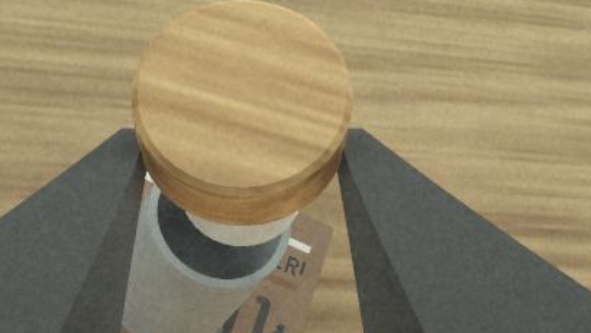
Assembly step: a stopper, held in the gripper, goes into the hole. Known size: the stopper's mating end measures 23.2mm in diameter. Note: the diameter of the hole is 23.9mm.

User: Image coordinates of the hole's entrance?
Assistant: (220, 216)
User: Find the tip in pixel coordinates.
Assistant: (242, 187)
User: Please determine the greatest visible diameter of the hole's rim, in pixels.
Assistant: 130
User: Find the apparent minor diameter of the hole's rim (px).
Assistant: 115
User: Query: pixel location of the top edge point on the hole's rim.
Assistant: (221, 158)
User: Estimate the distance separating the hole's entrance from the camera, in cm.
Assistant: 21.1 cm
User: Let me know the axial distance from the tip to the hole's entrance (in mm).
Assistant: 13.3
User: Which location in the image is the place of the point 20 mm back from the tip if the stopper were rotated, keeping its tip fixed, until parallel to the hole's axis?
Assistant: (279, 137)
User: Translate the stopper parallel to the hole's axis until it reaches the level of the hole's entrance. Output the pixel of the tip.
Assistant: (220, 216)
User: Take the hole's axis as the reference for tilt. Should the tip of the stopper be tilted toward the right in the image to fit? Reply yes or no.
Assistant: no
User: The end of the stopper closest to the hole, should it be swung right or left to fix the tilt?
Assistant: It should be swung left.
